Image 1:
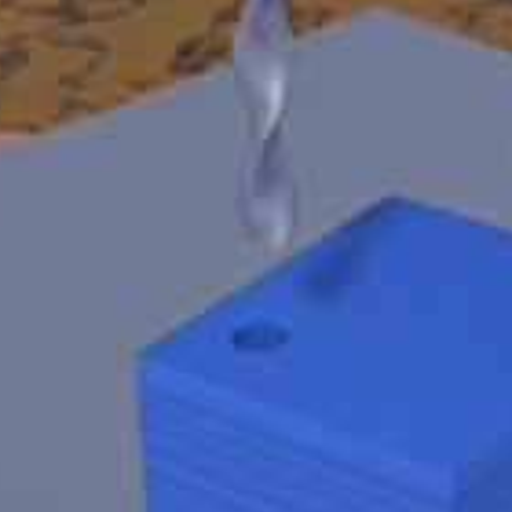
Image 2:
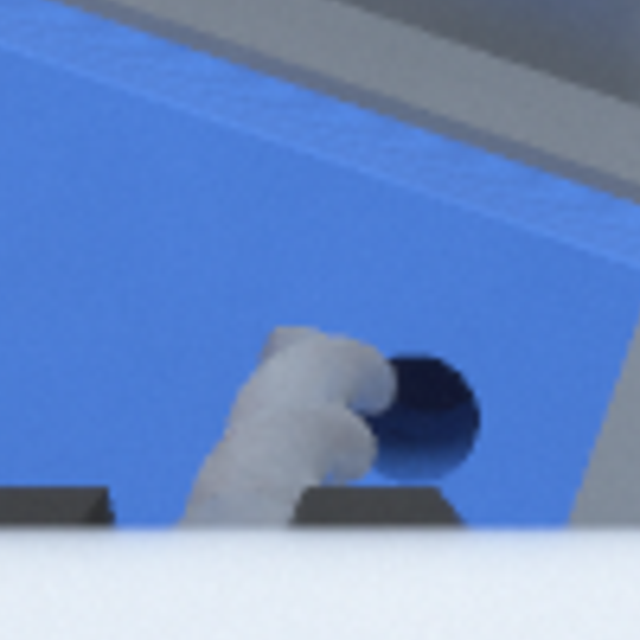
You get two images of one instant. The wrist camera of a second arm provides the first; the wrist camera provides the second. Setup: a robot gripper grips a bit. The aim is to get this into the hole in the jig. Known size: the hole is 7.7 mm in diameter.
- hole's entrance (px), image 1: [259, 337]
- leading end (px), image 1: [267, 238]
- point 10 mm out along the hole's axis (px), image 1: [256, 268]
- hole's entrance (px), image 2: [413, 419]
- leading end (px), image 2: [329, 369]
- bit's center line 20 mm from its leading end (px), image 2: [301, 437]
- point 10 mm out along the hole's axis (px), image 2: [405, 451]
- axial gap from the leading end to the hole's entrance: 17.7 mm
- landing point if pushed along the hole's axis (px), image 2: [349, 318]
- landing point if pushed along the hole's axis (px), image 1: [270, 363]
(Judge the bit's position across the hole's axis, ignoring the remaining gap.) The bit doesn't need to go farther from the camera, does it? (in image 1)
Yes, it does.
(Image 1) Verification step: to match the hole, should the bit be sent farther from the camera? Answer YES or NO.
YES
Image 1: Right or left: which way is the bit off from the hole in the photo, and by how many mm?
Right, 1.4 mm
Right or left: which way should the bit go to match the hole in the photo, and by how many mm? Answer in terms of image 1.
Left, 1.4 mm
